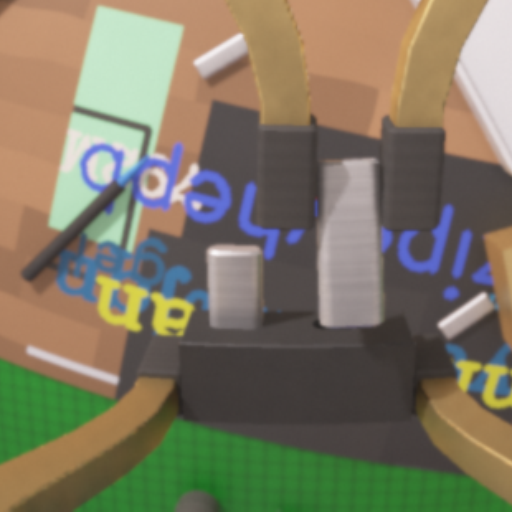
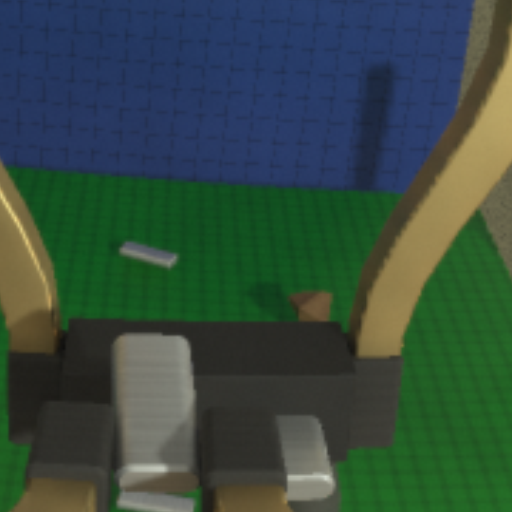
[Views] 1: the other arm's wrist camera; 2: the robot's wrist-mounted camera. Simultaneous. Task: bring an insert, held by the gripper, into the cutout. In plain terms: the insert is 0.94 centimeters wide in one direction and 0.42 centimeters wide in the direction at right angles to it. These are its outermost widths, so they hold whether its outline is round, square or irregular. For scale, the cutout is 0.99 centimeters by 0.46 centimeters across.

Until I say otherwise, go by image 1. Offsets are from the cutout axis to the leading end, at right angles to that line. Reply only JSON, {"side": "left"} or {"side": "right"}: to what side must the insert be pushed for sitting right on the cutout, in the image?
{"side": "left"}

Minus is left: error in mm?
2 mm

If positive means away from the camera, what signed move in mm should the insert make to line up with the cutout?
+18 mm

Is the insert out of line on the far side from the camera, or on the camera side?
On the camera side, 18 mm.

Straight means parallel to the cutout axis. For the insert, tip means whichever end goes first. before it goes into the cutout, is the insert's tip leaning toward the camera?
yes

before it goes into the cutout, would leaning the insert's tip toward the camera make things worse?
yes

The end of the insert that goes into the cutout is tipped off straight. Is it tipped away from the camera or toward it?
toward

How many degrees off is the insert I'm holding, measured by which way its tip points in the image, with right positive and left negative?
3°
